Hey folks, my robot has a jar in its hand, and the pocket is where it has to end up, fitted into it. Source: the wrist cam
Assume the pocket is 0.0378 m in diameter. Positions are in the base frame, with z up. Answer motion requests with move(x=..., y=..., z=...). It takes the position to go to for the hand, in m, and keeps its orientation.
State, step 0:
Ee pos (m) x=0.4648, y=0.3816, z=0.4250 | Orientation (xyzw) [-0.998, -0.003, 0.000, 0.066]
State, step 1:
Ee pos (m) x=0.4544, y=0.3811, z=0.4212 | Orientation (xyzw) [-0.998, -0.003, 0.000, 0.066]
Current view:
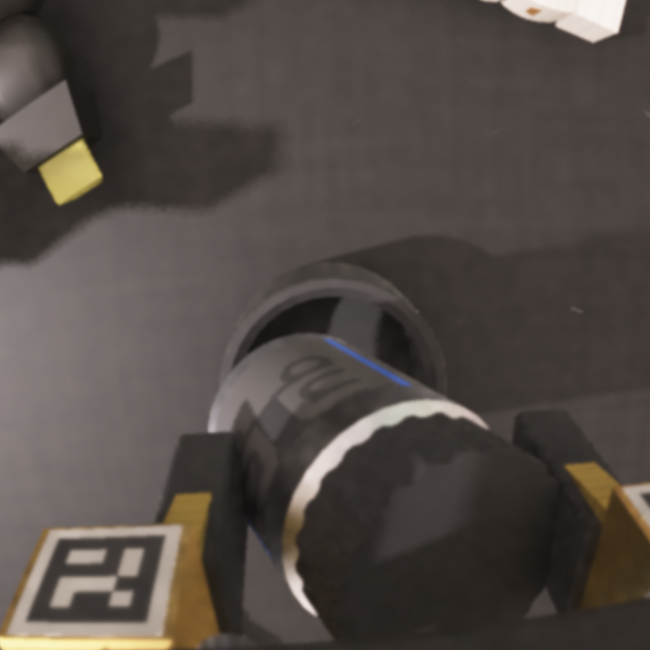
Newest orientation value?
[-0.998, -0.003, 0.000, 0.066]

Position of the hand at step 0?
x=0.4648, y=0.3816, z=0.4250
